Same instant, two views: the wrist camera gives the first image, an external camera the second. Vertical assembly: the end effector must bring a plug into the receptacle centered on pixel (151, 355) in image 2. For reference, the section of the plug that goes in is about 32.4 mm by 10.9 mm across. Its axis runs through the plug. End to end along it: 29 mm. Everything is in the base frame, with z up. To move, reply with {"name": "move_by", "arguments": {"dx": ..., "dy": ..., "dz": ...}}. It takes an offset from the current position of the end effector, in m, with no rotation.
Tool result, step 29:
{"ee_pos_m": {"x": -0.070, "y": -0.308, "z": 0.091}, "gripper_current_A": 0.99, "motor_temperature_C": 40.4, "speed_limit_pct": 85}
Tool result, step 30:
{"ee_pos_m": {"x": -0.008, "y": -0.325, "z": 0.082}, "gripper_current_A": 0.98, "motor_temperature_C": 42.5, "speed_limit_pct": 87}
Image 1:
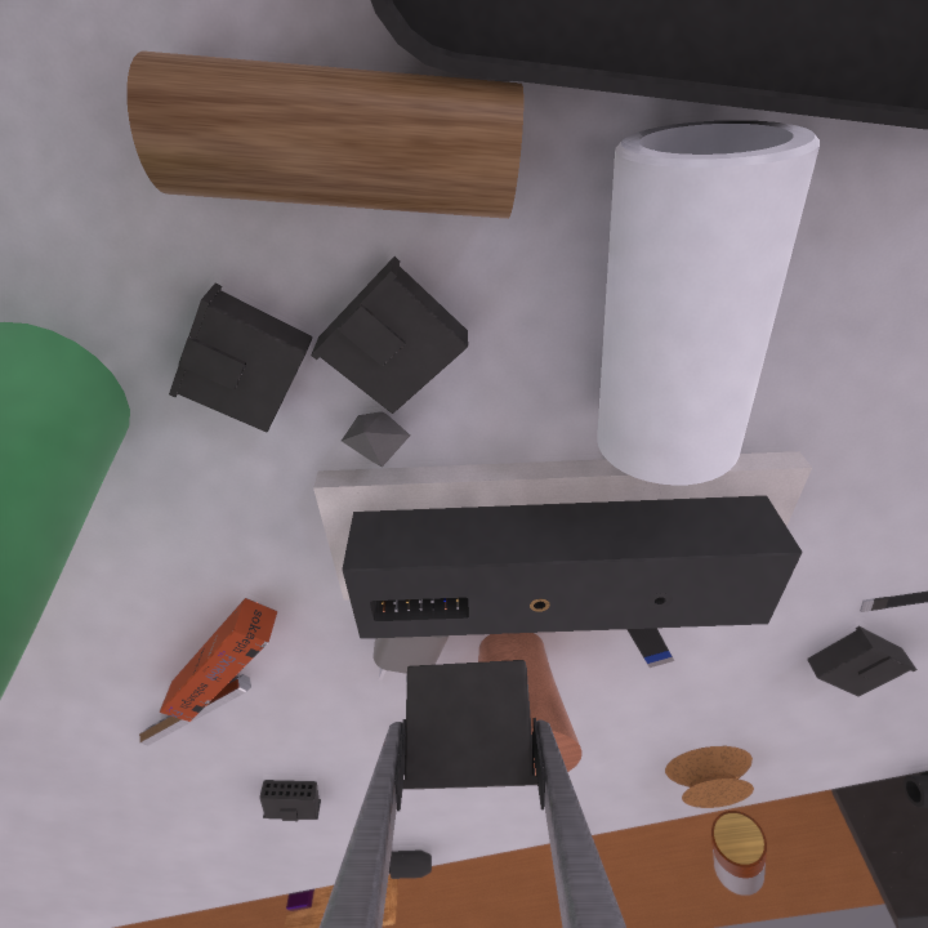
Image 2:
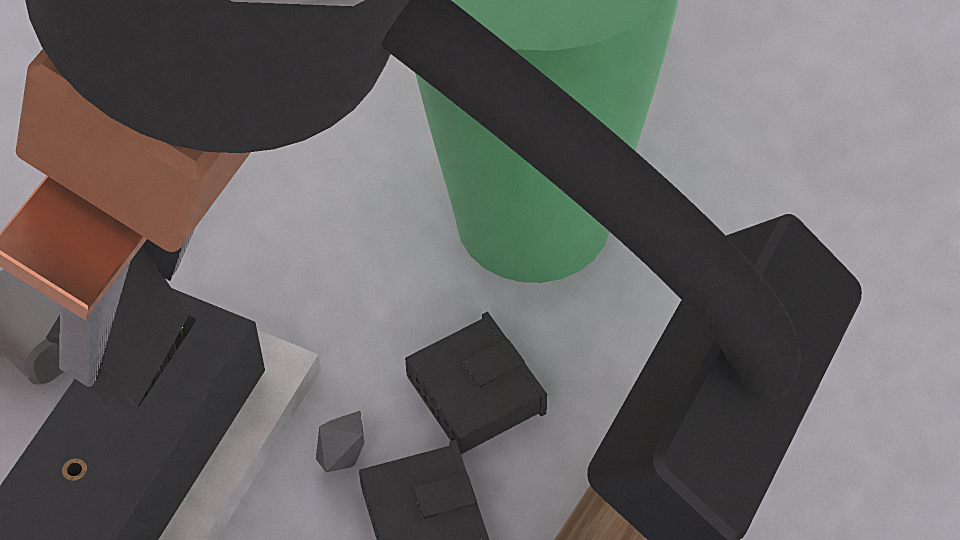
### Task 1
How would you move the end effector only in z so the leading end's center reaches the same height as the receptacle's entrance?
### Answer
{"name": "move_by", "arguments": {"dx": 0.000, "dy": 0.000, "dz": -0.031}}
